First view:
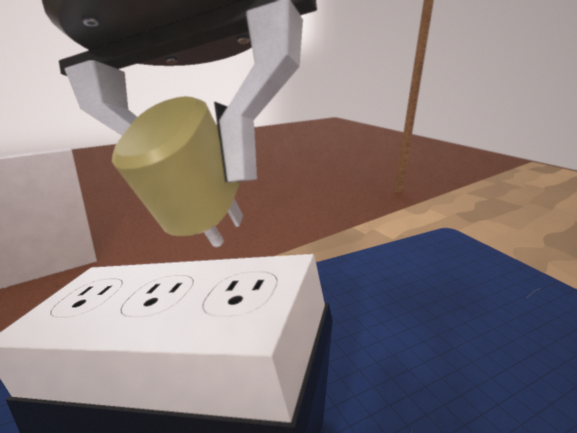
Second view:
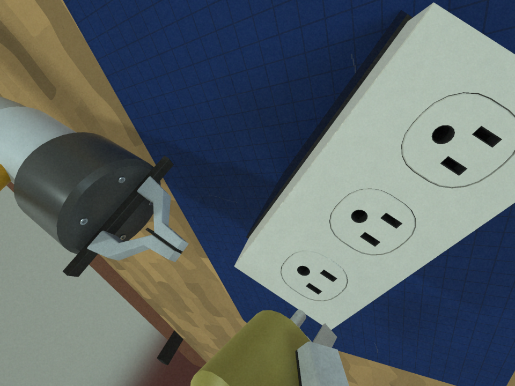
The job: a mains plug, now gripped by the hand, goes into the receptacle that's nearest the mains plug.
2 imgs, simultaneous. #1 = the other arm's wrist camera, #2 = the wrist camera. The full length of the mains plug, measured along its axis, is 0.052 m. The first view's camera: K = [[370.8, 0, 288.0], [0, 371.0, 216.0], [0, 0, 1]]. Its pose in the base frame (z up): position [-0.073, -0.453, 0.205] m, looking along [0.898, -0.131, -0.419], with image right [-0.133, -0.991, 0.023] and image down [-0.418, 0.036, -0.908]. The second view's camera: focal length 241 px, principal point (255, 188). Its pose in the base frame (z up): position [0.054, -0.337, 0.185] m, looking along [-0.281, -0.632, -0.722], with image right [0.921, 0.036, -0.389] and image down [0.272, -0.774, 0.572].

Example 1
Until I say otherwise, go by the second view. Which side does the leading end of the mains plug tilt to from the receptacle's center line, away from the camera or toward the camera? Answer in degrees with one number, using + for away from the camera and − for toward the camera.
12

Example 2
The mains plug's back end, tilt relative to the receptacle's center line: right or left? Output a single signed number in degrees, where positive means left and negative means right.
20

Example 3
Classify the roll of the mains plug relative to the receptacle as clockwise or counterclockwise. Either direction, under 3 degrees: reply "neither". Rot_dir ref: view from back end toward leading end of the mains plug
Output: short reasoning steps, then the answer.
Across its leading end, its midline runs from (297, 309) to (326, 343)
Matched to the receptacle, that would run from (297, 309) to (326, 343)
So it's rolled about 0°
Answer: neither

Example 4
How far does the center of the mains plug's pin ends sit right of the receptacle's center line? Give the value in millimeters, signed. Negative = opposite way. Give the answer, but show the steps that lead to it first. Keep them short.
Leading end at (311, 326), receptacle at (312, 277)
Gap along the axis ≈ 28.1 mm
Pushed straight in, it lands at (315, 277)
Its miss has a component of 3.2 px right
Scale that way ≈ 1.98 px/mm
Offset = 3.2 / 1.98 = 1.6 mm
Answer: 1.6
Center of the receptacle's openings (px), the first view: (240, 292)
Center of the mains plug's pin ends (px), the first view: (222, 231)
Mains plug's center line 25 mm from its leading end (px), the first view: (194, 186)
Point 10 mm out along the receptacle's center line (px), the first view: (234, 271)
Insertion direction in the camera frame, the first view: [0.21, 0.91, 0.35]
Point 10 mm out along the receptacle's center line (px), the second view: (311, 291)
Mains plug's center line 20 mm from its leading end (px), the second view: (288, 360)
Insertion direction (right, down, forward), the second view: [0.28, -0.41, 0.87]
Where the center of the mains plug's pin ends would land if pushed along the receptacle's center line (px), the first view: (240, 290)

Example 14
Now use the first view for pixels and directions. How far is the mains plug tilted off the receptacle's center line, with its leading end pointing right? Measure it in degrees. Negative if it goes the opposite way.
11

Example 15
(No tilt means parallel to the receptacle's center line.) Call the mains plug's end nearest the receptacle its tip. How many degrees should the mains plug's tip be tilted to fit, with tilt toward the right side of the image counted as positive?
-11°
